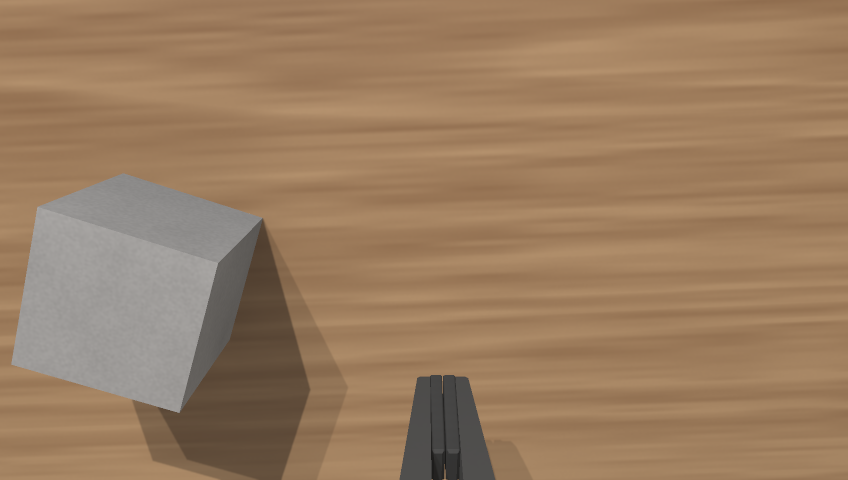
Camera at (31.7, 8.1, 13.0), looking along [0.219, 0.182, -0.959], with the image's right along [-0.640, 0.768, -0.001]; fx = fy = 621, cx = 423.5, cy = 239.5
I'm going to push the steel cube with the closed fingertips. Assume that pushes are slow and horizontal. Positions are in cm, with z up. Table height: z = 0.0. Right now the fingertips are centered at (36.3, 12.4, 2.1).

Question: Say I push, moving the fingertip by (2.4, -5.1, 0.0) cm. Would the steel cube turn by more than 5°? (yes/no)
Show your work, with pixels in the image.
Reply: The push goes from (442, 387) to (157, 320).
In the image, it goes mostly left.
The center of mass is at (149, 284). Projected to the push's height, it's at (136, 294).
The push's line passes below the center of mass.
Pushing left, below the center of mass, turns it clockwise.
Answer: yes

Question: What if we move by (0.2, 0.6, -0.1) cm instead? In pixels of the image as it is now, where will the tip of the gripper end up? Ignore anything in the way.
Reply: (456, 410)

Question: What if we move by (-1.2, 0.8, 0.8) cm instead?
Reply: (516, 389)
